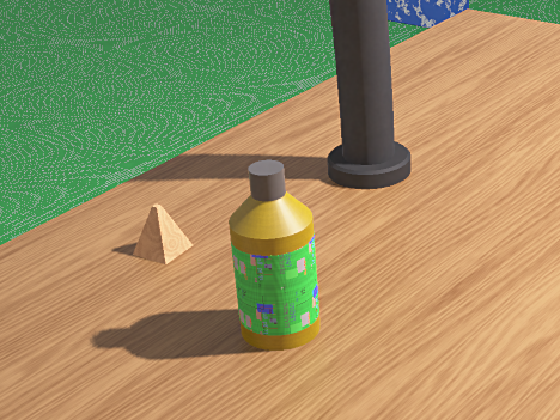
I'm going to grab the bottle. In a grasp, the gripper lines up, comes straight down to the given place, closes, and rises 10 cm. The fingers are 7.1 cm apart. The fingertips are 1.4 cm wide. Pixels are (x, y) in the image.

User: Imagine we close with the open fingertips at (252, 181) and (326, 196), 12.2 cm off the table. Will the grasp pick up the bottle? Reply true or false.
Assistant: false
